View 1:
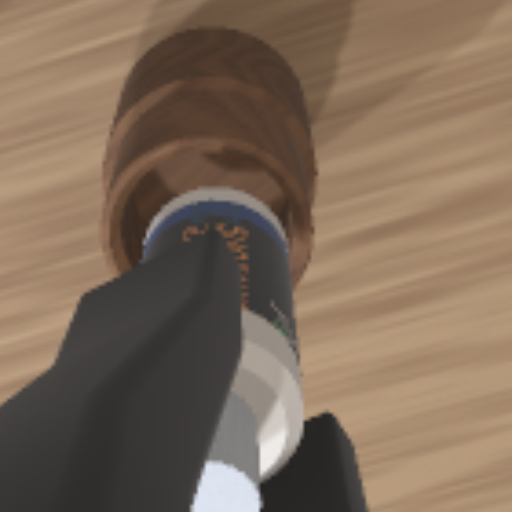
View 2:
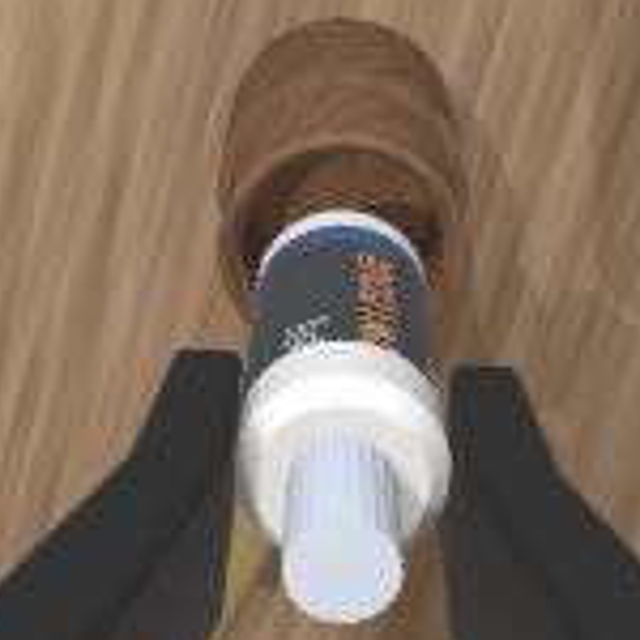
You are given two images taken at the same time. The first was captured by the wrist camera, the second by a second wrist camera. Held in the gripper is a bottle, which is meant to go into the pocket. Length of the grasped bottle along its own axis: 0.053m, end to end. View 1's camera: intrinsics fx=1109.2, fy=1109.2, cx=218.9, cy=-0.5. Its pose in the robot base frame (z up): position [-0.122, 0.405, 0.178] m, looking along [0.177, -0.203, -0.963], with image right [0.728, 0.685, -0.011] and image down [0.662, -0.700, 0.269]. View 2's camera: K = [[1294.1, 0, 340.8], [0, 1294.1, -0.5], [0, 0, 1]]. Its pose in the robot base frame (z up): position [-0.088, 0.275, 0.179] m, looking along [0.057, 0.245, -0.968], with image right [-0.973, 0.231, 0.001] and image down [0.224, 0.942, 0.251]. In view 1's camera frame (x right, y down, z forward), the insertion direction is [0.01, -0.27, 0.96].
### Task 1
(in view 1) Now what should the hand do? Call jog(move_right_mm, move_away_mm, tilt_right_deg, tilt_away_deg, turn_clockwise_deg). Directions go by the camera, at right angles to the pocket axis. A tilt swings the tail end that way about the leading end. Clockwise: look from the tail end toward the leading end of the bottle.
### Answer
jog(-1.4, 0.8, 0, 0, 0)

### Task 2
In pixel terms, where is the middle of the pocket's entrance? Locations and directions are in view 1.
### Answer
x=206, y=236

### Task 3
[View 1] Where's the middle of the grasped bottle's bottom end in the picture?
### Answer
x=216, y=246

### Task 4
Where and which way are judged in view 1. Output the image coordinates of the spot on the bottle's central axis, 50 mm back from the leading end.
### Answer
x=209, y=484

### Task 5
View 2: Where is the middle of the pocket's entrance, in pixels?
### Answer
x=342, y=253

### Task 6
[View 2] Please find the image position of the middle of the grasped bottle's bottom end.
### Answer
x=341, y=281

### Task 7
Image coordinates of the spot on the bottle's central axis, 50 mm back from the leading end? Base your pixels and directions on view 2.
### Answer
x=342, y=547

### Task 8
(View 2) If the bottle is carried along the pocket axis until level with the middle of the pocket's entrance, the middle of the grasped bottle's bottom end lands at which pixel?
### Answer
x=341, y=264

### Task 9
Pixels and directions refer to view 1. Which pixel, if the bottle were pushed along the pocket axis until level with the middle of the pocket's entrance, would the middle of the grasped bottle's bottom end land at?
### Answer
x=216, y=231
